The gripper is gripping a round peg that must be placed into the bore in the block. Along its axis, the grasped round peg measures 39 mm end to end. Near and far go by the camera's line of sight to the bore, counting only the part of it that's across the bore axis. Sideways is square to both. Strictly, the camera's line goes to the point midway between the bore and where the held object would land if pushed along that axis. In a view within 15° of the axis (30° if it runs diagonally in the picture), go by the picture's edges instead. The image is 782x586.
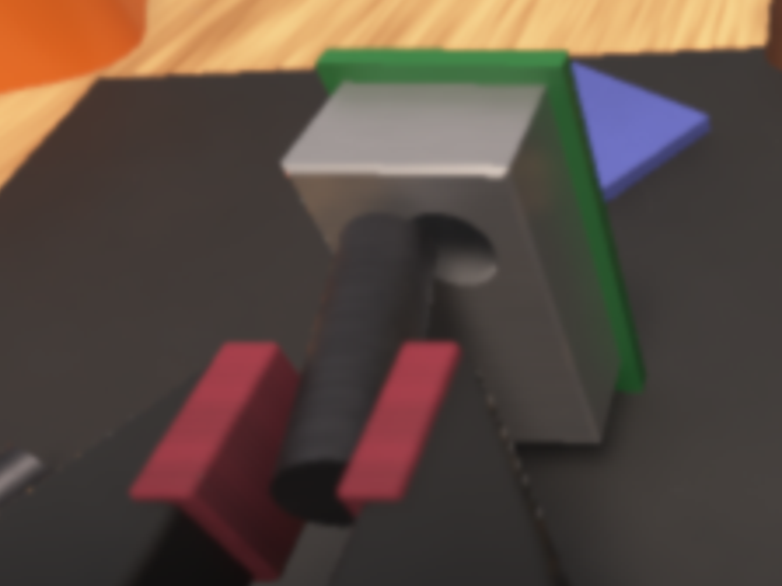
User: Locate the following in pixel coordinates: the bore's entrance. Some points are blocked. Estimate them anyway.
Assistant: (450, 250)
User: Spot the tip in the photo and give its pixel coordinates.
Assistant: (388, 249)
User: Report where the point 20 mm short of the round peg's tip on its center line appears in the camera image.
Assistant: (365, 359)
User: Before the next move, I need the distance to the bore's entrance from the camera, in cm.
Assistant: 12.1 cm
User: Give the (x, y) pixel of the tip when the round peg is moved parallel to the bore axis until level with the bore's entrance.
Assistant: (396, 236)
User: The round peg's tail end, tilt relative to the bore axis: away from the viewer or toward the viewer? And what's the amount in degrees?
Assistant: Toward, 8.5 degrees
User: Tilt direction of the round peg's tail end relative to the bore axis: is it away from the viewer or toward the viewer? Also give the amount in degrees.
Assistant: Toward, 8.5 degrees
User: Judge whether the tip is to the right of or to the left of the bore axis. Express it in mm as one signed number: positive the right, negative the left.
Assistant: -6
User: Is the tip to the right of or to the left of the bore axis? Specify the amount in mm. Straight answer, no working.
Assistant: Left, 6 mm
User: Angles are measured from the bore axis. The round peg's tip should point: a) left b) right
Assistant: b
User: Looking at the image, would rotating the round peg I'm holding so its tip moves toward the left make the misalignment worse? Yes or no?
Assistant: Yes
